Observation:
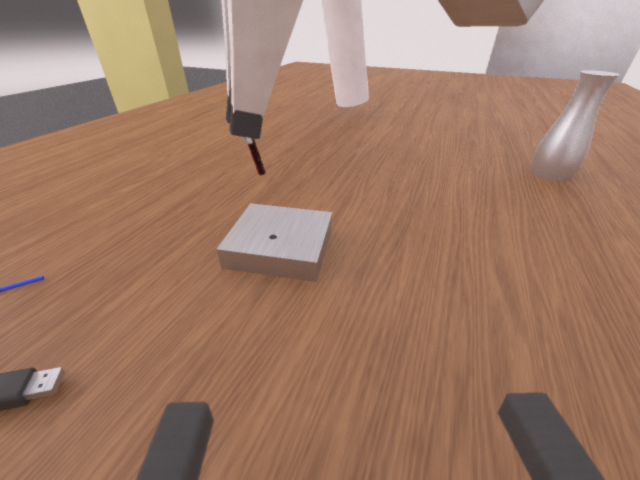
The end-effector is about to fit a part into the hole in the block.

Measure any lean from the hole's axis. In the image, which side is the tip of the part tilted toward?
Right

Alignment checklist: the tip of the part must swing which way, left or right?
left

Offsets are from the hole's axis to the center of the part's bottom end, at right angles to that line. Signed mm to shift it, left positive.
-2.6 mm

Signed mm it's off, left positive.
2.6 mm

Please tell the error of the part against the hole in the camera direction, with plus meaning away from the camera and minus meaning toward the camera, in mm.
-5.3 mm

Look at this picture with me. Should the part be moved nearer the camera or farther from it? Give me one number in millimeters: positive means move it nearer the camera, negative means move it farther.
-5.3 mm
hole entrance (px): [273, 236]
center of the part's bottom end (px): [262, 173]
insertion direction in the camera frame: [-0.01, 0.80, 0.60]
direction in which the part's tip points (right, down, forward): [0.20, 0.76, 0.62]
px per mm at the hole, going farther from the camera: 0.8
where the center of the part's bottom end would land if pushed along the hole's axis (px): [269, 241]
